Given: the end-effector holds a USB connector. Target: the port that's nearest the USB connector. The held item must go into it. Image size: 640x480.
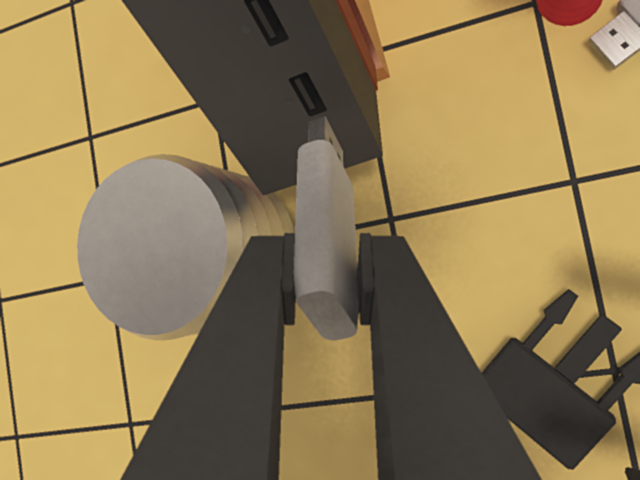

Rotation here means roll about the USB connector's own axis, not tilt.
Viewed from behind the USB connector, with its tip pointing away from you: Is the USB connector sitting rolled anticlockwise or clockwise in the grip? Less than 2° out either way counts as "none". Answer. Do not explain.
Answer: Anticlockwise
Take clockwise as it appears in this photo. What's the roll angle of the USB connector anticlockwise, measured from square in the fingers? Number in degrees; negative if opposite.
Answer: 22
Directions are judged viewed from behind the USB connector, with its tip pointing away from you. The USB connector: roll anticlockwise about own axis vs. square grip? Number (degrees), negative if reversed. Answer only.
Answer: 22
